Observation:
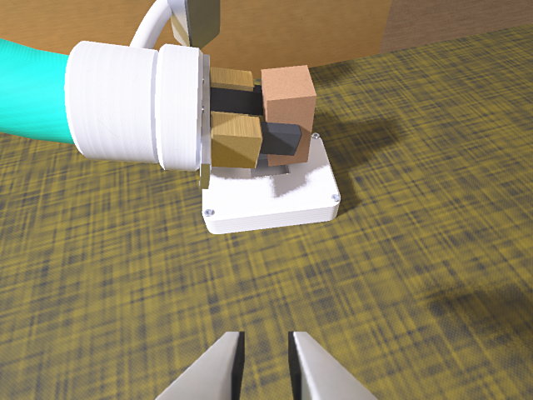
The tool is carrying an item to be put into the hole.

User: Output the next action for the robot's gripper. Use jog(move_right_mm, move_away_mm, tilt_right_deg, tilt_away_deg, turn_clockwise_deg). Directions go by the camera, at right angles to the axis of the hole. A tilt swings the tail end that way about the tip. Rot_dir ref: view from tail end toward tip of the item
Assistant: jog(-14.8, -2.5, -1, 5, 0)
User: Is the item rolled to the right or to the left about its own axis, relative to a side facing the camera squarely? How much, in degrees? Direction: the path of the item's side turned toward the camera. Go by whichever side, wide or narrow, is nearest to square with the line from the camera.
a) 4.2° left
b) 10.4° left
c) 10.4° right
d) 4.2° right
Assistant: c
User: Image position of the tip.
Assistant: [285, 149]
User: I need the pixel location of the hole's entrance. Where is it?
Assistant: [268, 160]
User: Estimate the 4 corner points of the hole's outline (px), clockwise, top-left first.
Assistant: [248, 149], [283, 145], [289, 172], [251, 176]
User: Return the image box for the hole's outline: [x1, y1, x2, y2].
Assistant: [248, 145, 289, 176]
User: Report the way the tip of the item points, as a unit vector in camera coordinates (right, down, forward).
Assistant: [0.03, 0.53, 0.85]
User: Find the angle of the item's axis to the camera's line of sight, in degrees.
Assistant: 41.4°
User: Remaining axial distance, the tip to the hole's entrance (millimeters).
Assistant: 10.4 mm
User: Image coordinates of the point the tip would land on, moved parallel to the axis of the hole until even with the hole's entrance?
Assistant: [285, 158]
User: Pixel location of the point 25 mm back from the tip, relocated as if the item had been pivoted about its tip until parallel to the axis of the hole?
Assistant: [285, 126]
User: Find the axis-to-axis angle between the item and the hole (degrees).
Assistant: 4.8°
